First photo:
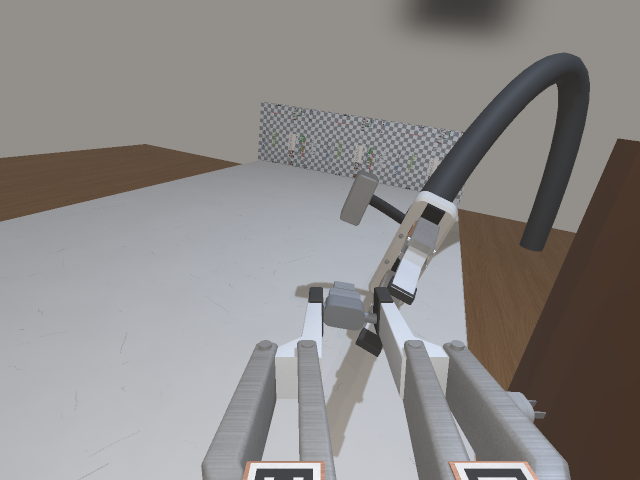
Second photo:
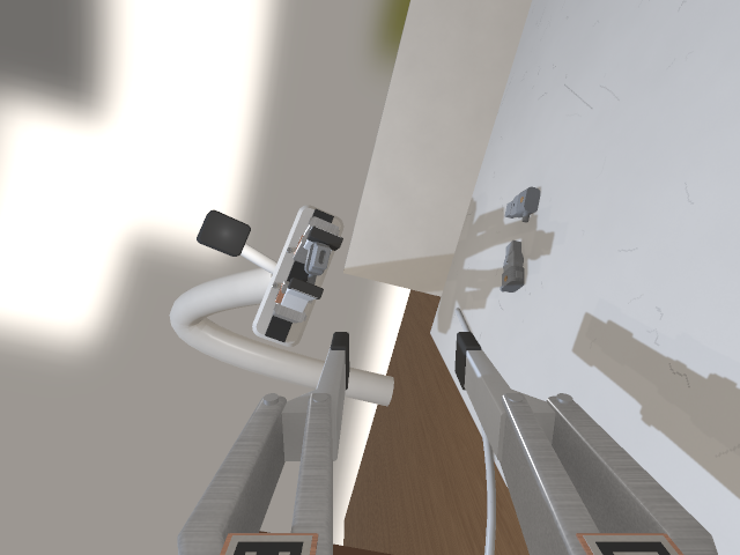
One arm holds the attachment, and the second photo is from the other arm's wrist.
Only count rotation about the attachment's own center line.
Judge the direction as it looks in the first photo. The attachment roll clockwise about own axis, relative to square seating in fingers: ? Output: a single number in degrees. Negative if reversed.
9.0

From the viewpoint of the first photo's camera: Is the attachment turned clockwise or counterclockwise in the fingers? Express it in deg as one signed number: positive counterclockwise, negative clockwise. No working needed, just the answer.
-9.0
